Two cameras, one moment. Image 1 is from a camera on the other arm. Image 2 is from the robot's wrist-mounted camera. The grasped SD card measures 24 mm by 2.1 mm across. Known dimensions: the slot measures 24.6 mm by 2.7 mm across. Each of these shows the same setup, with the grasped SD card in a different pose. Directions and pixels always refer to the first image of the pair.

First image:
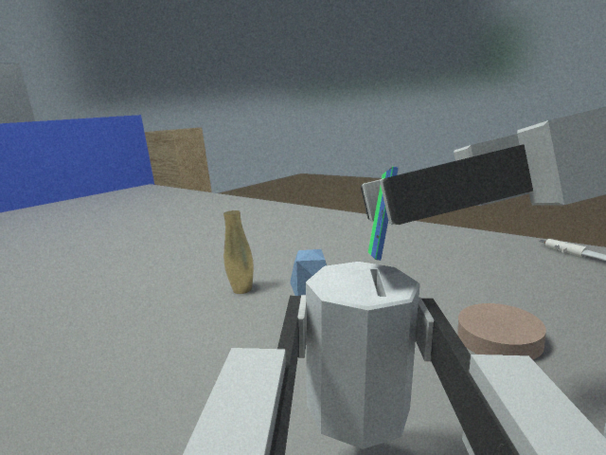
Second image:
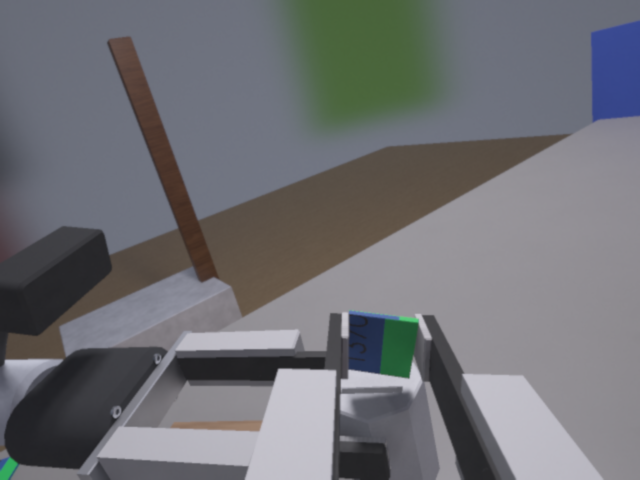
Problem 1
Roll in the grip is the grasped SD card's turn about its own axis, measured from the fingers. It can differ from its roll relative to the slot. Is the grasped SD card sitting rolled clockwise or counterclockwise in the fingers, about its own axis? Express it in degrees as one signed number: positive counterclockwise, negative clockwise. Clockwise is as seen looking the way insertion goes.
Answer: -8
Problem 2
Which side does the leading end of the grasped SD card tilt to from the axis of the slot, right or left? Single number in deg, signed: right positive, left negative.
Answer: -8
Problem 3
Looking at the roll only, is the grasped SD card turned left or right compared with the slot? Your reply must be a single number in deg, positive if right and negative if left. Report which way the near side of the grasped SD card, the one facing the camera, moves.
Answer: -2
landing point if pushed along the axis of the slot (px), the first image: (372, 276)

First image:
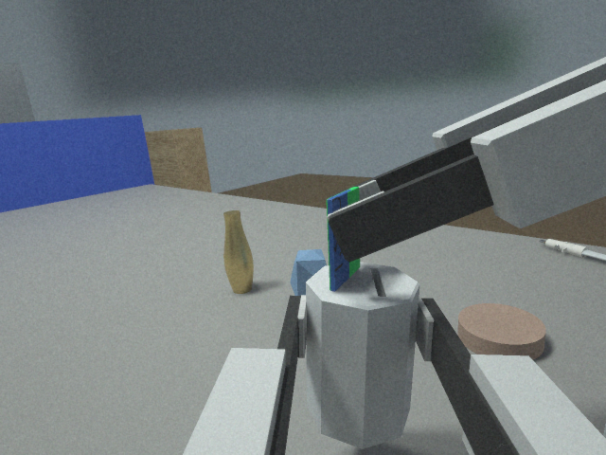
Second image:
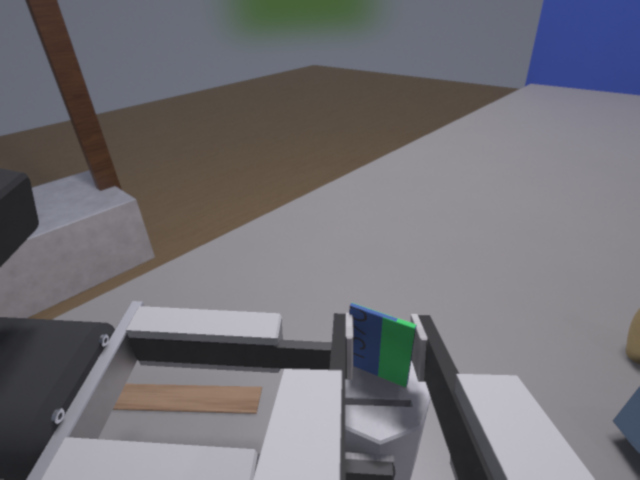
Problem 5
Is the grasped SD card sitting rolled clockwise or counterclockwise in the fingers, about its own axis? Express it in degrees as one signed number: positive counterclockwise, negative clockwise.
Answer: -25
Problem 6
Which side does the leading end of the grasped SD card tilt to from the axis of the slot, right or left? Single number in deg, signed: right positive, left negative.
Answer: 3
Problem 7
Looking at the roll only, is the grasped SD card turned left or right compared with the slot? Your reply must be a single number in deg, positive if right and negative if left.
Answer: -25
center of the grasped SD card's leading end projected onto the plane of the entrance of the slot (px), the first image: (346, 280)
